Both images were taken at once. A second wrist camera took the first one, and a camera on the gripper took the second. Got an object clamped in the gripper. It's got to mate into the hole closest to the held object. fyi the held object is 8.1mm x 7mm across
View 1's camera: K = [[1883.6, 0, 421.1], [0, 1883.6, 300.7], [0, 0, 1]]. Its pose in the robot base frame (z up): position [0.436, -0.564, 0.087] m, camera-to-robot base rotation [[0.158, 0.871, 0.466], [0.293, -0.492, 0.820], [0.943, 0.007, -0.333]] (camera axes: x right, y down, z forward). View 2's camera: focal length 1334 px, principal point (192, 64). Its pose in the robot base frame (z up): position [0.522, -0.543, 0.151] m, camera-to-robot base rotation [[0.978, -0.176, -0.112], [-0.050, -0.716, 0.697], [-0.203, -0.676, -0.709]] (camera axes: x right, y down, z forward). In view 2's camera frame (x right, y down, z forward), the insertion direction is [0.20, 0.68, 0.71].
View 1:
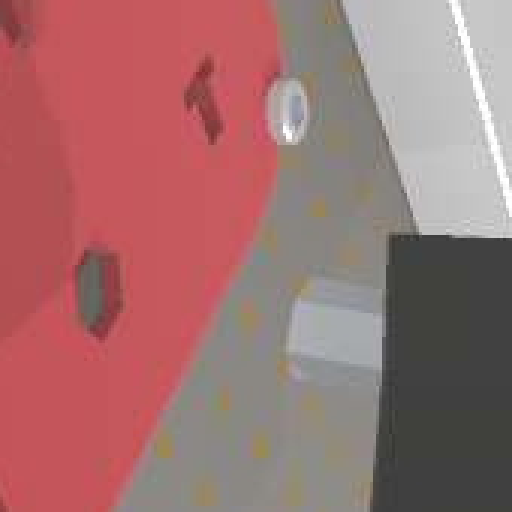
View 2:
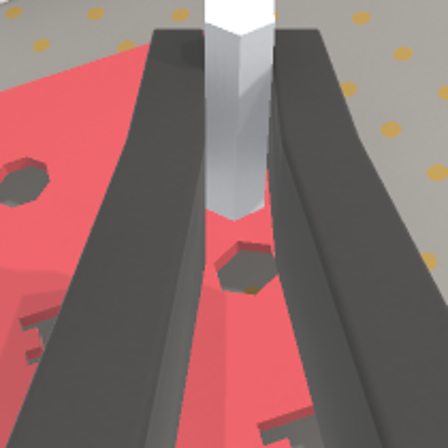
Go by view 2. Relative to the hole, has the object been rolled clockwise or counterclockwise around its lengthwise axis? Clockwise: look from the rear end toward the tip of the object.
clockwise
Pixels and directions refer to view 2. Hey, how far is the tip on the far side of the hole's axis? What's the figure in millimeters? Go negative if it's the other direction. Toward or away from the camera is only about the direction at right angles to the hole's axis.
-3.4
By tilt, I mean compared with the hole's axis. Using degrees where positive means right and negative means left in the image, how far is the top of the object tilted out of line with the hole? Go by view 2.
12°
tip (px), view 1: (302, 327)
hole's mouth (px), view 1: (98, 289)
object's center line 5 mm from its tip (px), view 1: (362, 338)
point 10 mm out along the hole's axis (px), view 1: (206, 289)
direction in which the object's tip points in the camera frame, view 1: [-0.96, -0.17, 0.21]
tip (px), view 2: (233, 193)
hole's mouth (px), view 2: (246, 267)
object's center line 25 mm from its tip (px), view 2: (238, 39)
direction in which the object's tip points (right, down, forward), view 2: [0.00, 0.71, 0.70]
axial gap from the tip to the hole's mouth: 19.4 mm
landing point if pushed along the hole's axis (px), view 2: (260, 285)
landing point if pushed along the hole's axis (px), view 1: (86, 324)
